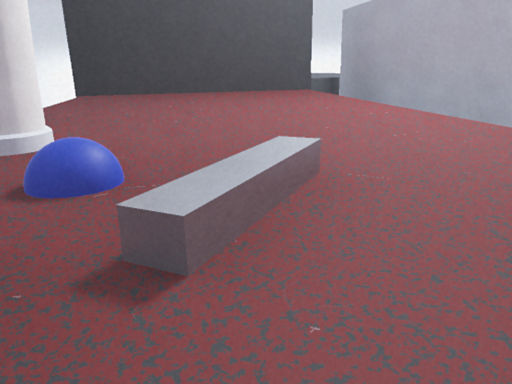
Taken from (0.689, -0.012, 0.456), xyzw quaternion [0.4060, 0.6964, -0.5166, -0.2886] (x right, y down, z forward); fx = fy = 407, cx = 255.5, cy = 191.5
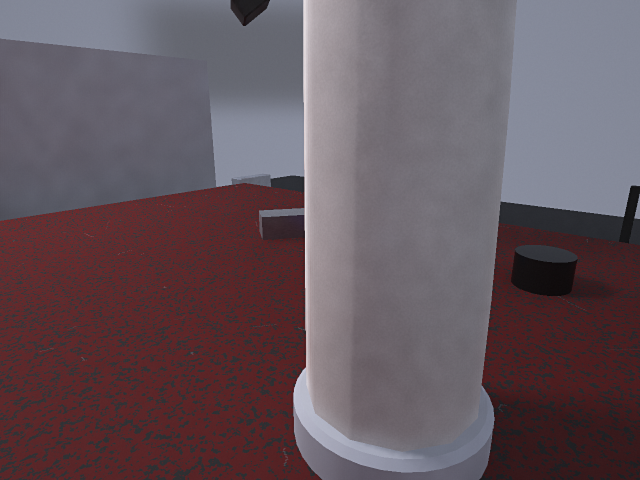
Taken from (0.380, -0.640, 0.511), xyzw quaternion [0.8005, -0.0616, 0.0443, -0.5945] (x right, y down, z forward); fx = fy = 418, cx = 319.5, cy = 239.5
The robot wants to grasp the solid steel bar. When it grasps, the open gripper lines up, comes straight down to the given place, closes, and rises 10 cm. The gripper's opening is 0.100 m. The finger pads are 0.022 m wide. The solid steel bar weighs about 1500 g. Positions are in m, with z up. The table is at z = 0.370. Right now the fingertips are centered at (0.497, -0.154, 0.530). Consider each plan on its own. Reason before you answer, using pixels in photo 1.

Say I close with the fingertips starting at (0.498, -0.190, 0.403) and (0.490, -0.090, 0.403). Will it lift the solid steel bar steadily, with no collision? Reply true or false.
Open fingertips: (167, 153) and (318, 167)
Their height above the table: 0.033 m
Way in: clear.
Between the pads: nothing. They close 0.005 m short of it.
Answer: false

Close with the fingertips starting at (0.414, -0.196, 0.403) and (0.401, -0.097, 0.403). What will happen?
Open fingertips: (231, 133) and (356, 139)
Their height above the table: 0.033 m
Way in: clear.
Between the pads: nothing. They close 0.005 m short of it.
Answer: The fingers miss it, and close on air.
